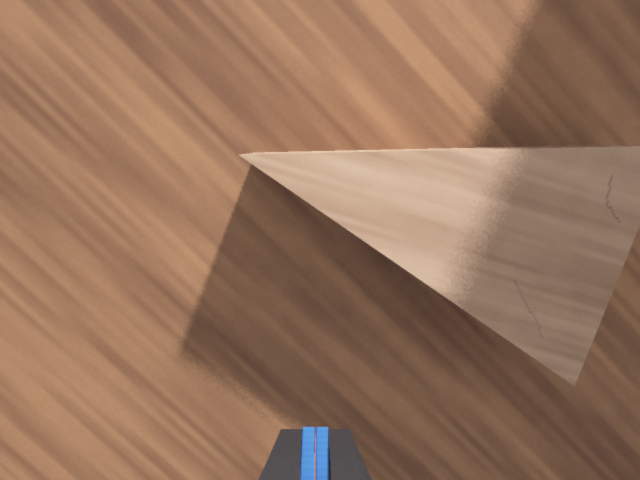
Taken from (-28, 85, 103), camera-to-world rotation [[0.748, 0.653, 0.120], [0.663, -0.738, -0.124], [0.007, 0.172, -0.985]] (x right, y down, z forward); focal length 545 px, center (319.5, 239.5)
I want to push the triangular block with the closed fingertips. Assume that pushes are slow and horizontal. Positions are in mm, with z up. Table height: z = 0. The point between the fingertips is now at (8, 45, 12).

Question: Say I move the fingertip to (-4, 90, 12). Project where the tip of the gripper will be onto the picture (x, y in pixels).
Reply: (441, 216)

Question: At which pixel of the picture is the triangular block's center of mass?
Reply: (475, 222)

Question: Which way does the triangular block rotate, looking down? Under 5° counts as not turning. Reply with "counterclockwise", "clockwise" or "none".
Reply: clockwise
